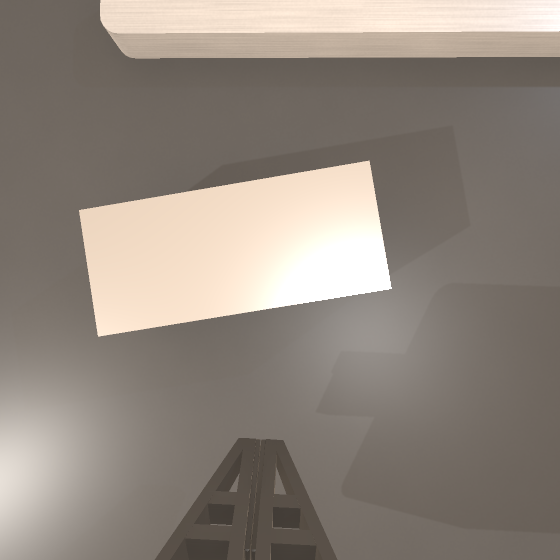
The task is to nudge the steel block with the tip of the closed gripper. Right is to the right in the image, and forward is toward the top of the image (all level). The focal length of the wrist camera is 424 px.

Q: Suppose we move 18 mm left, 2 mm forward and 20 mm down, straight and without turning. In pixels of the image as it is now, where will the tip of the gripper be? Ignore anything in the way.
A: [204, 414]

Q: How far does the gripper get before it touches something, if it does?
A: All the way

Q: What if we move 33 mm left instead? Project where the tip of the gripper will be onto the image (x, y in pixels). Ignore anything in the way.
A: [130, 445]

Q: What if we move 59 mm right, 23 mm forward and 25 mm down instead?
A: [461, 341]

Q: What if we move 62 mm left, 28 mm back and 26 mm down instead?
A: [70, 504]

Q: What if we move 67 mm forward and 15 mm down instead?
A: [265, 194]
